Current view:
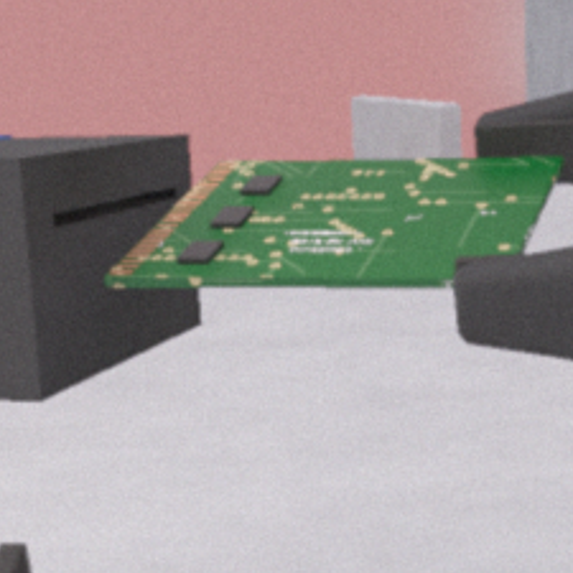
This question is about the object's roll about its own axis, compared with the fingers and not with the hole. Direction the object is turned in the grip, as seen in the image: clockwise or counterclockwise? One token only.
clockwise
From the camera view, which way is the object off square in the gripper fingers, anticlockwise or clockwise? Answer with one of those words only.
clockwise
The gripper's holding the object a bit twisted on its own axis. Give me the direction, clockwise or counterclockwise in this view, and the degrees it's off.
Clockwise, 1.8°
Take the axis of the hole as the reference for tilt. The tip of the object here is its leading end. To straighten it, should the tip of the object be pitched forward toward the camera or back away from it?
The tip should be pitched forward toward the camera.
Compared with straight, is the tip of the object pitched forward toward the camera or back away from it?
The tip is pitched back away from the camera.
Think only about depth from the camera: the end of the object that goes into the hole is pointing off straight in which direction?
Away from the camera
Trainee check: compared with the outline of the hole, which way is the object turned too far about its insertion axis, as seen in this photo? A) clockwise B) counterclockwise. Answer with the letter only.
B
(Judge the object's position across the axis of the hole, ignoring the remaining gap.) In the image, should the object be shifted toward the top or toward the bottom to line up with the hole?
Toward the top
